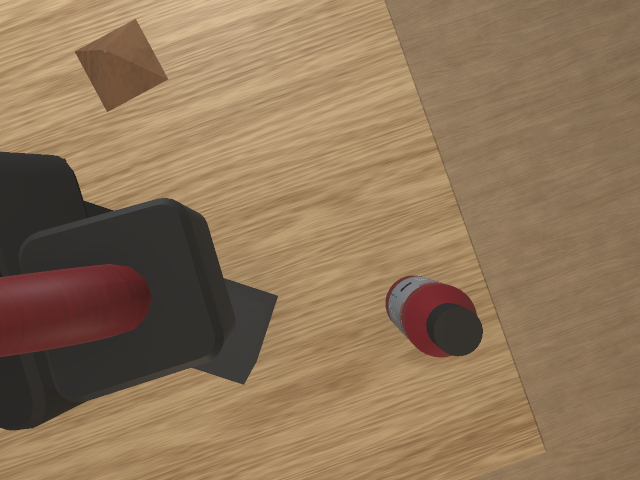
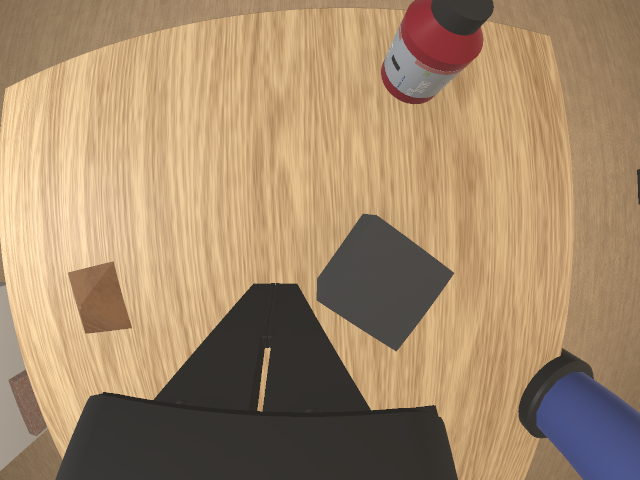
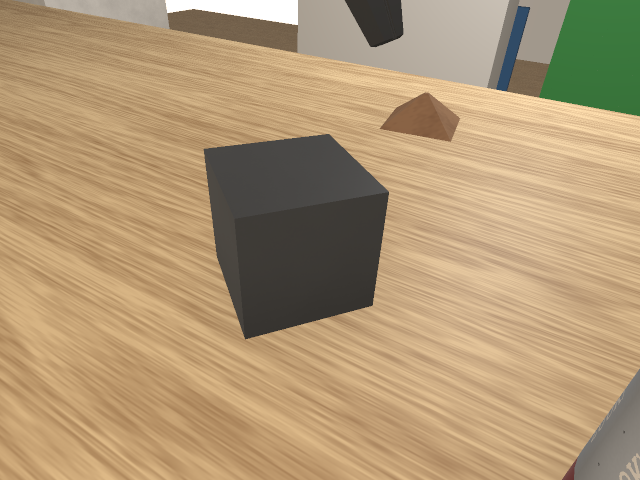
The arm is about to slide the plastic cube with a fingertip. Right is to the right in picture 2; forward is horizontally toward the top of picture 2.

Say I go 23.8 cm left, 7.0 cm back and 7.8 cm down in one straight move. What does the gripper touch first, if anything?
Nothing
